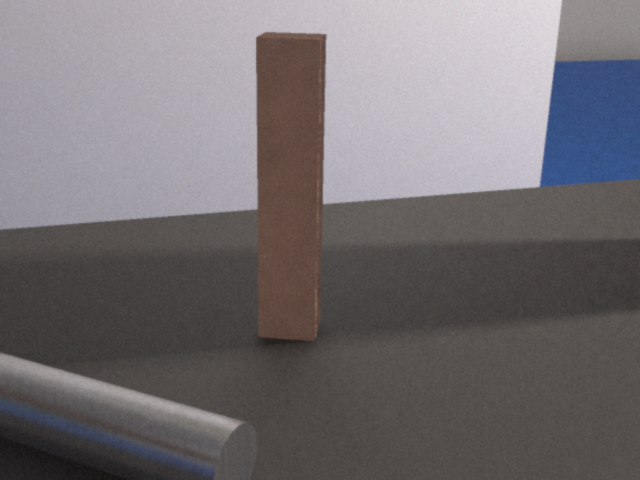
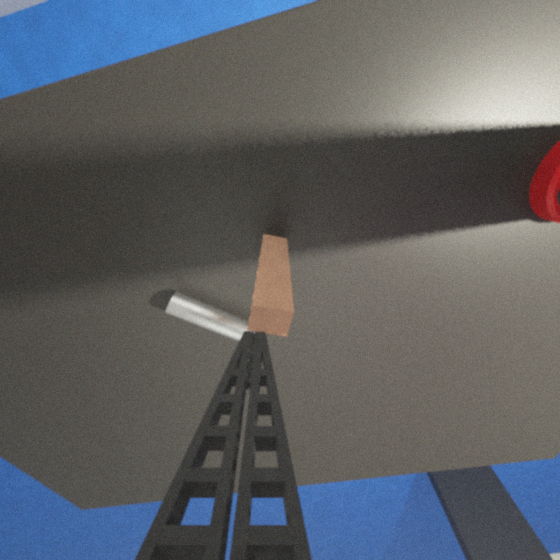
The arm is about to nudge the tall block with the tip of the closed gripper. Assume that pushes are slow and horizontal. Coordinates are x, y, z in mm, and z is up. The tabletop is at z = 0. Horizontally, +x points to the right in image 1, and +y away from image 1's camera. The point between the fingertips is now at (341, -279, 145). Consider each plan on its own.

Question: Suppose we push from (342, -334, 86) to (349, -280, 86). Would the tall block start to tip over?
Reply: Yes

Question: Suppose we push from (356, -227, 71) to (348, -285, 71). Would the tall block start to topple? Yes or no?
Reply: Yes

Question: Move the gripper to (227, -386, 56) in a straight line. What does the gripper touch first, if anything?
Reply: Nothing

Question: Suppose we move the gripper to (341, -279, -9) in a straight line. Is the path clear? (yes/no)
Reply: no

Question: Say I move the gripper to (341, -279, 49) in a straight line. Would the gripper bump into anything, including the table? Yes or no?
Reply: Yes

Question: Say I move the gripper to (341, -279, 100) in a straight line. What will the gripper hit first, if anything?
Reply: The tall block
